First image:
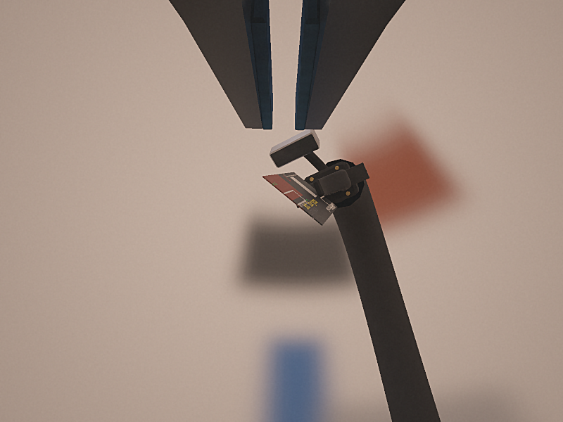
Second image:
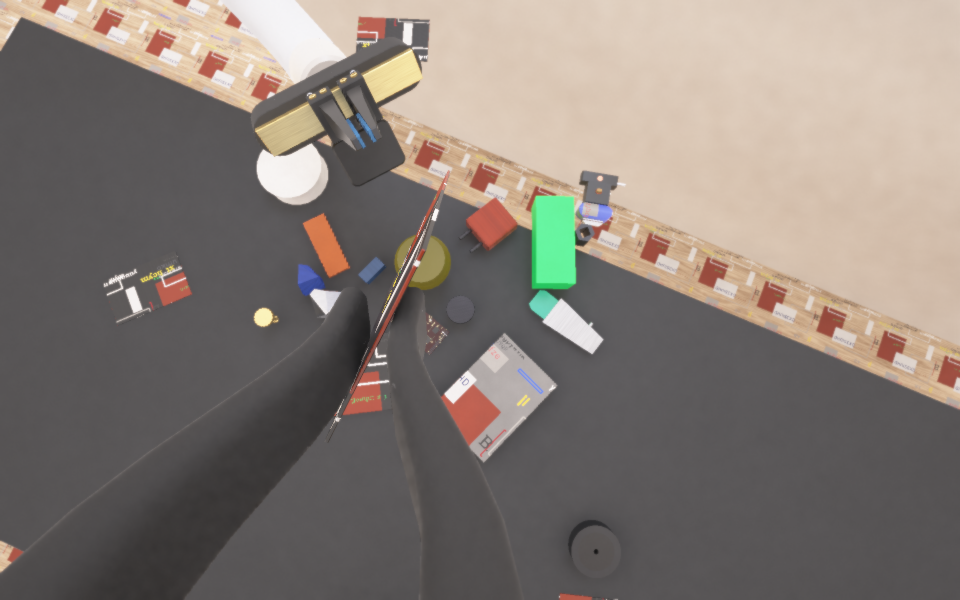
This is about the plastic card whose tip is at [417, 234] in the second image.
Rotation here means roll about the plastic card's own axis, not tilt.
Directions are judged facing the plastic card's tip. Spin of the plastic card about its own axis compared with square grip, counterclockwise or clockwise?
Counterclockwise
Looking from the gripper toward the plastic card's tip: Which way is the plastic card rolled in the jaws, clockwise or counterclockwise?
Clockwise
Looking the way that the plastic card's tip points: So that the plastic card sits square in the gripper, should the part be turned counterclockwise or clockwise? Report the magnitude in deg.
28 degrees counterclockwise
